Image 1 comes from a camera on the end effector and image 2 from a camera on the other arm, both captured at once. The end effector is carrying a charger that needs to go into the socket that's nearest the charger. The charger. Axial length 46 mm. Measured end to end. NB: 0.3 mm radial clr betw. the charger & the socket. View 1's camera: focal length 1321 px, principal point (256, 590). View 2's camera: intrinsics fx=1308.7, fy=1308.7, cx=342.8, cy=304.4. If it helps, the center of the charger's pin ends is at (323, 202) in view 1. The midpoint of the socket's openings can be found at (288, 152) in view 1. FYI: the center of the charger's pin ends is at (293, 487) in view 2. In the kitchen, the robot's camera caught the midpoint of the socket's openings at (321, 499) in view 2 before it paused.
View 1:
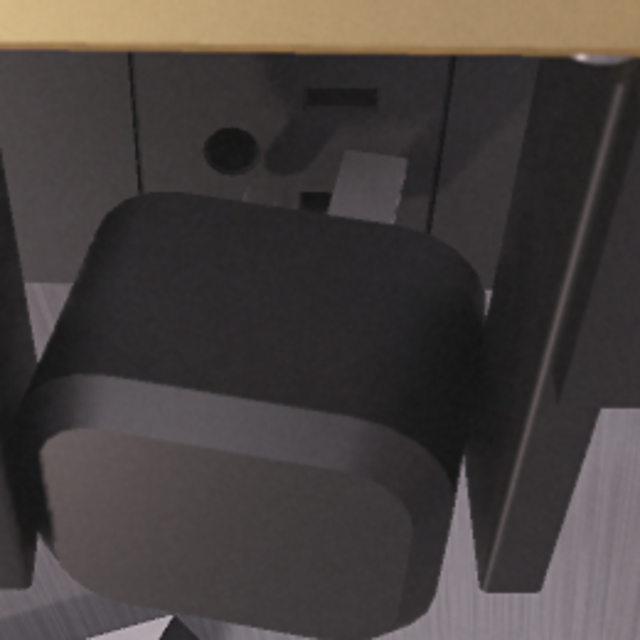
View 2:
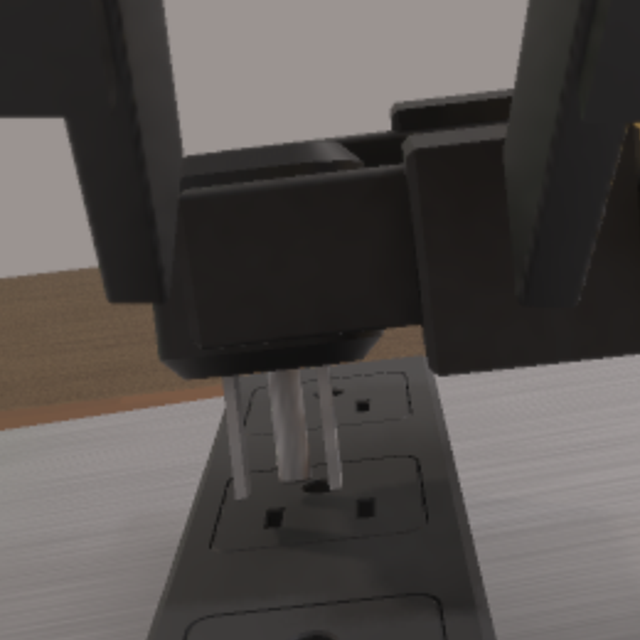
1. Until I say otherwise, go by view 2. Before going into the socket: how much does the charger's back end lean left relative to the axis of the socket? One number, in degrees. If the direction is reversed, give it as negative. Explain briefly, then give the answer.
Tip at (293, 487)
30 mm back along its center line: (269, 274)
If it were straight, that would be at (265, 278)
The difference has a component of 4.0 px right
At about 7.27 px/mm, that's 4.0 / 7.27 = 0.6 mm
Its back end leans asin(0.6 / 30) = 1° that way, so its tip points left
So: -1

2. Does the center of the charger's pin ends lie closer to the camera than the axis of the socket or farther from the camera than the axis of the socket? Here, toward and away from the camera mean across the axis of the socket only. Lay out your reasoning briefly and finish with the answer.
View 2: tip at (293, 487), socket at (321, 499)
View 1: tip at (323, 202), socket at (288, 152)
Let g be the gap along the axis, d the offset away from view 2's camera, and s the offset to the right in view 2
s ≈ -3.7 mm
In view 2 it looks 2.2 mm out along the axis: 0.94 g + 0.34 d = 2.2
In view 1 it looks 3.6 mm across the axis (right is positive): -1.0 d - 0.05 s = 3.6
Solving: g = 3.6 mm, d = -3.4 mm
So: closer

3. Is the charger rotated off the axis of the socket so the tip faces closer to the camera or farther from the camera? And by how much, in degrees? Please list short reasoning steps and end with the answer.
If it were straight, the charger would be seen about 71° from end-on
It's seen about 82° from end-on
Its back end leans 82 - 71 = 11° farther from the camera, so its tip points closer to the camera
So: 11° closer

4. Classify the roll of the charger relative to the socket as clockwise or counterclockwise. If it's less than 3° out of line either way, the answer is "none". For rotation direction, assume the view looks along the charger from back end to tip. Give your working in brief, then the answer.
Across its tip, its midline runs from (242, 493) to (343, 482)
Matched to the socket, that would run from (242, 493) to (343, 482)
So it's rolled about 0°
So: none

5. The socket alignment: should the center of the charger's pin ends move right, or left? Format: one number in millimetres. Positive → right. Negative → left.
3.7
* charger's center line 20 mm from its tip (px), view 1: (284, 333)
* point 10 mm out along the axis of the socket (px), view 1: (288, 215)
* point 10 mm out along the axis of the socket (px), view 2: (312, 433)
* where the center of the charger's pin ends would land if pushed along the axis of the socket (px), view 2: (296, 511)
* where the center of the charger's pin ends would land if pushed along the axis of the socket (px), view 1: (322, 180)

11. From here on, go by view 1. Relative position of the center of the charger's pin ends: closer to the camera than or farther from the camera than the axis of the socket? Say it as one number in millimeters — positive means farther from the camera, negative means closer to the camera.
3.6

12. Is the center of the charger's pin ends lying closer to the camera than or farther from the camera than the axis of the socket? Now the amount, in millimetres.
3.6 mm farther

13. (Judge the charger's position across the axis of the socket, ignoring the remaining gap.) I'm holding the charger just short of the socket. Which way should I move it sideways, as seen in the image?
Left.

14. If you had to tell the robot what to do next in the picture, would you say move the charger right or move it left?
I'd say move it left.
